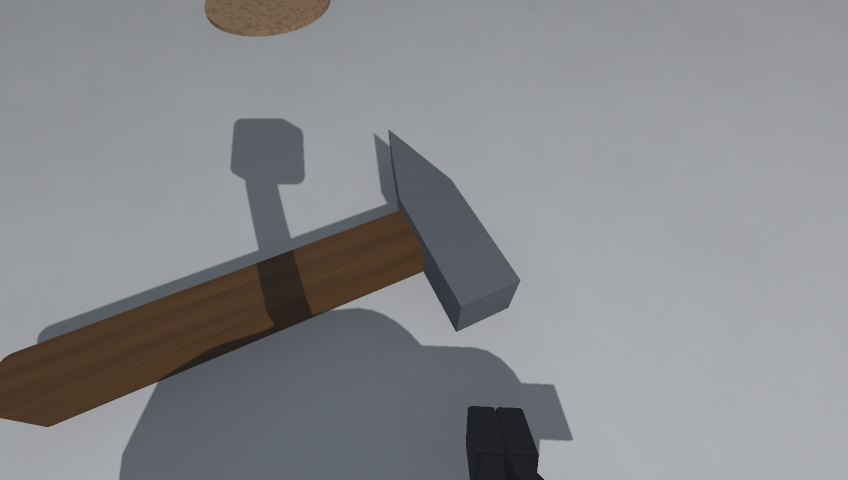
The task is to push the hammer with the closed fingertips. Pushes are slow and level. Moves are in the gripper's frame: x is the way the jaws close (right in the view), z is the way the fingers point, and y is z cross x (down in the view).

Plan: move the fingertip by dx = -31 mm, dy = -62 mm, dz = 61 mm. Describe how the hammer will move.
It slides along with almost no turn.
